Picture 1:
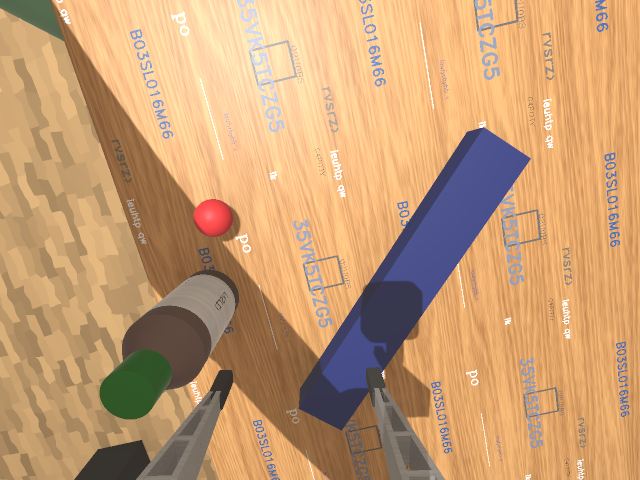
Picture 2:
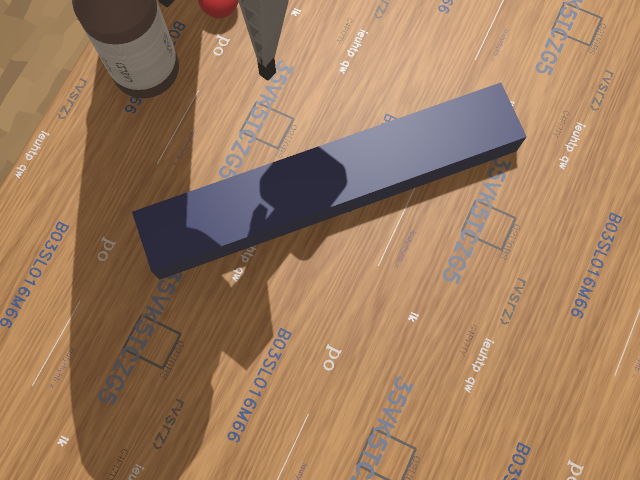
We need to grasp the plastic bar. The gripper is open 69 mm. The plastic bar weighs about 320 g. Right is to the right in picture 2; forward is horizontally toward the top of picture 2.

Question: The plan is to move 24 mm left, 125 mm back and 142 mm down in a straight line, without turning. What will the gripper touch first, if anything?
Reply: The plastic bar
